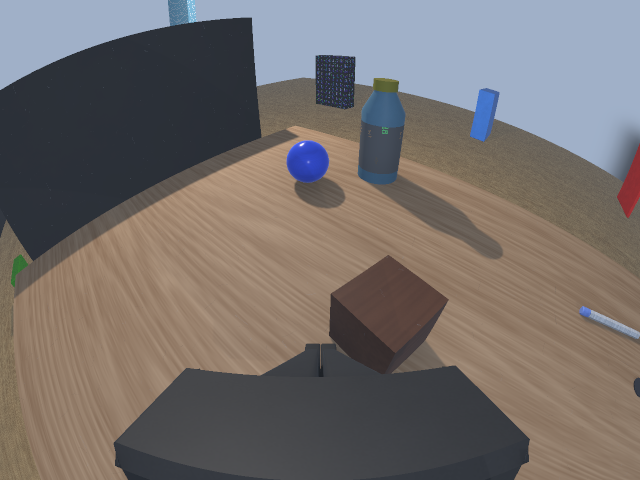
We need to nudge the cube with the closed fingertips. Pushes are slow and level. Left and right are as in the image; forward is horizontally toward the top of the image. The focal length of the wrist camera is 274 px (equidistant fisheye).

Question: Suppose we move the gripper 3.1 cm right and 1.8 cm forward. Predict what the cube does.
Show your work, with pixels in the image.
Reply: The push goes from [320, 355] to [372, 326].
In the image, it goes mostly right.
The center of mass is at [384, 320].
The push's line passes through the center of mass.
Pushing right, through the center of mass, slides it with almost no turn.
Answer: It slides along with almost no turn.
